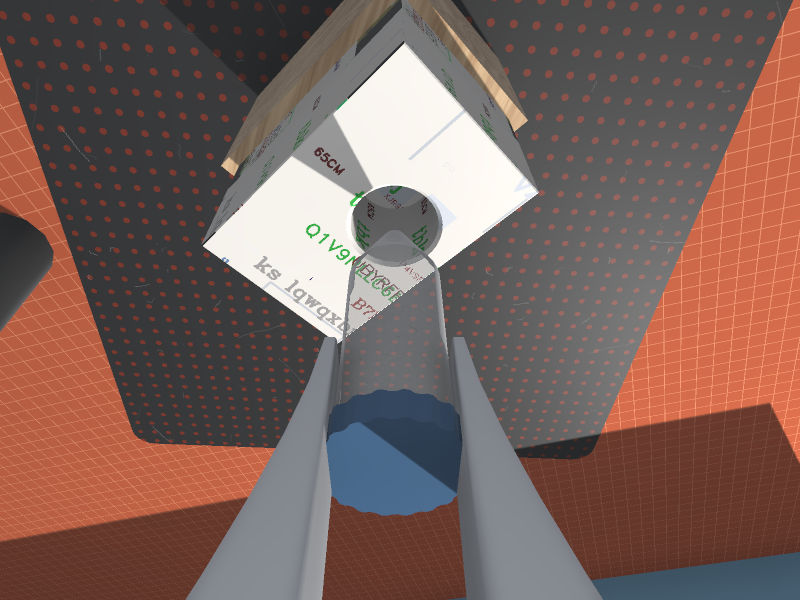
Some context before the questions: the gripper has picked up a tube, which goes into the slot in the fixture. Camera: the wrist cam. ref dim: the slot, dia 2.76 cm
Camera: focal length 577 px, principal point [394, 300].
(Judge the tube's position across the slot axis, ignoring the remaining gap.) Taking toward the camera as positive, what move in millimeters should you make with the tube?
-1.5 mm

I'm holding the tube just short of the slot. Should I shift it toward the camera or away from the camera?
I should shift it away from the camera.

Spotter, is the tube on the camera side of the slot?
Yes
